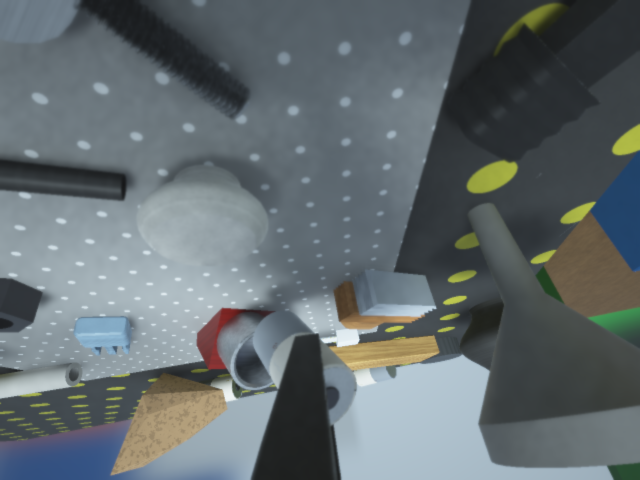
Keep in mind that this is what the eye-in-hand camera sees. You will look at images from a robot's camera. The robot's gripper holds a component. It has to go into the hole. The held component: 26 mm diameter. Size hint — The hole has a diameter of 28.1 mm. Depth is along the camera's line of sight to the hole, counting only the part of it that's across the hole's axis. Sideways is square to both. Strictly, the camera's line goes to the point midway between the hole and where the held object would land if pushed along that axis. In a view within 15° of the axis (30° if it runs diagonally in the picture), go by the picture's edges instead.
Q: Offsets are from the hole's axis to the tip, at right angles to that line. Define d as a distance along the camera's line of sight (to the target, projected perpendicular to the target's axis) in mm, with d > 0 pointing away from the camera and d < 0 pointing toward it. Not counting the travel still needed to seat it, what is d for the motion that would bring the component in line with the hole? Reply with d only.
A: 13
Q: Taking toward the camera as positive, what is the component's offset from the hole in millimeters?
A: 13 mm
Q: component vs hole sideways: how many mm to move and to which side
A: 14 mm, left
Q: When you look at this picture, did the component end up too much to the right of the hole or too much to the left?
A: right
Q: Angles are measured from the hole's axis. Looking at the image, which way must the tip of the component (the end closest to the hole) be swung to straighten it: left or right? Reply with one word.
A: left
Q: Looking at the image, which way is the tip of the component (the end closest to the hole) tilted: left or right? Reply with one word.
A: right
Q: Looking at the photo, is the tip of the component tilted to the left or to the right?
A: To the right.
